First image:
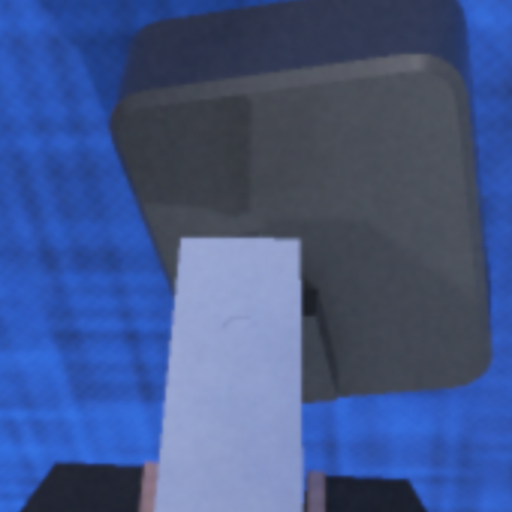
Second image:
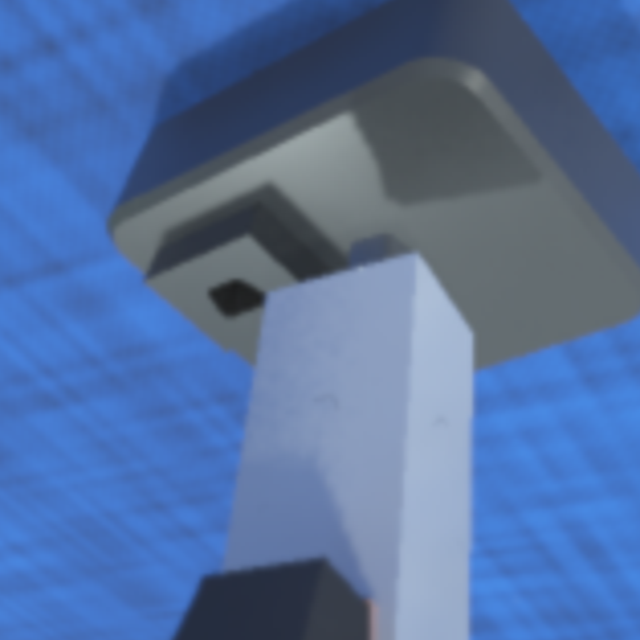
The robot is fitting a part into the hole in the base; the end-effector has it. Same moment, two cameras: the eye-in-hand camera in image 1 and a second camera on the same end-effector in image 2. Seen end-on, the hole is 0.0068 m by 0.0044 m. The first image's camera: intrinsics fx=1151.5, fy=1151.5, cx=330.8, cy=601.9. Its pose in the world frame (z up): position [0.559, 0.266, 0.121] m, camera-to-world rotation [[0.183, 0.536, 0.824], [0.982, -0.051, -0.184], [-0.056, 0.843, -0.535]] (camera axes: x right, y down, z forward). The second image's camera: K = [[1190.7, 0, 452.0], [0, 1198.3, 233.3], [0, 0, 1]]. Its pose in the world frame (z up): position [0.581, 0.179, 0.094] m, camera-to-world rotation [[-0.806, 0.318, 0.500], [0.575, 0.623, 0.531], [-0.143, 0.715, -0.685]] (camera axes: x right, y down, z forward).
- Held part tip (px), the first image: (244, 252)
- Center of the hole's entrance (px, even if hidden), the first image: (277, 364)
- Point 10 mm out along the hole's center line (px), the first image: (270, 425)
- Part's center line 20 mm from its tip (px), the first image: (239, 372)
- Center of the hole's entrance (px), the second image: (236, 297)
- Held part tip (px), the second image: (377, 248)
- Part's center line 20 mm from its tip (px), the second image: (361, 432)
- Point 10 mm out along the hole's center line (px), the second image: (208, 376)
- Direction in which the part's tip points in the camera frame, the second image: [0.02, -0.74, 0.67]
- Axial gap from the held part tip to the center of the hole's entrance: 0.8 mm
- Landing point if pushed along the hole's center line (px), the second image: (379, 242)
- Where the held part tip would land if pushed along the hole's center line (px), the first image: (245, 248)
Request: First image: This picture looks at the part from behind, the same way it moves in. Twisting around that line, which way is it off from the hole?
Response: Clockwise.
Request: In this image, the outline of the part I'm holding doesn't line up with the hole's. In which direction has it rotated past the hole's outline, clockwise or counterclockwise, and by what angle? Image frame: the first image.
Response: Clockwise, 12°.
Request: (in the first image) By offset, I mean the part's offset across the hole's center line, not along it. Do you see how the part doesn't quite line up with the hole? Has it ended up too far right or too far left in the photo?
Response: It's ended up too far left.
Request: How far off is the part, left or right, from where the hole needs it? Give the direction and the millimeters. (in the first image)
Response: 5.5 mm left
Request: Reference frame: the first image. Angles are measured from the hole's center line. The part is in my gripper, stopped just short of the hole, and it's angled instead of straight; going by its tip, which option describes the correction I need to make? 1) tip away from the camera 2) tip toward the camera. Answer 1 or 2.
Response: 2
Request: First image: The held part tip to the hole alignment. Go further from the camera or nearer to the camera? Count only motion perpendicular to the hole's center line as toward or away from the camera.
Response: Further
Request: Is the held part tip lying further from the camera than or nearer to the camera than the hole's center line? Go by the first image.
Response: Nearer
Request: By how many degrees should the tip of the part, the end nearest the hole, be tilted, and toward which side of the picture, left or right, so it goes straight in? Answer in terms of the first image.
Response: 4° to the right
